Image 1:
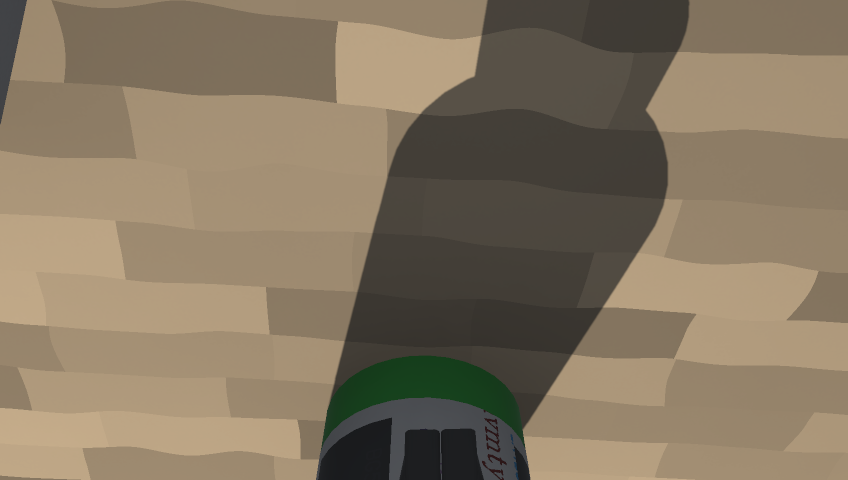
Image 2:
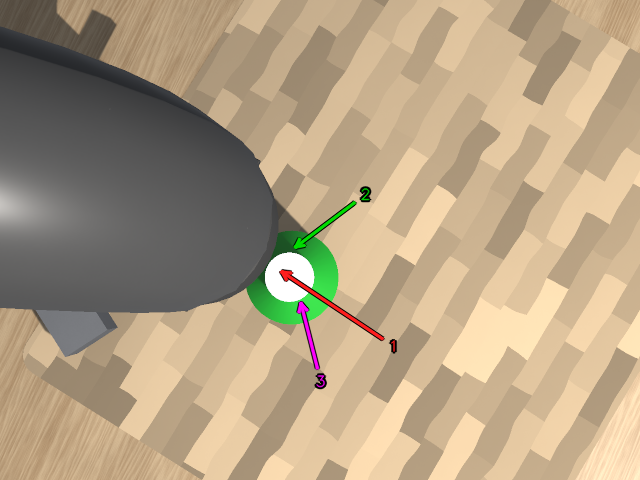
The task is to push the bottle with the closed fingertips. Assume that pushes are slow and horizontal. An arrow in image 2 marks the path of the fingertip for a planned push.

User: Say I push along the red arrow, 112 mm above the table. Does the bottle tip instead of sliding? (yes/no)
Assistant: yes
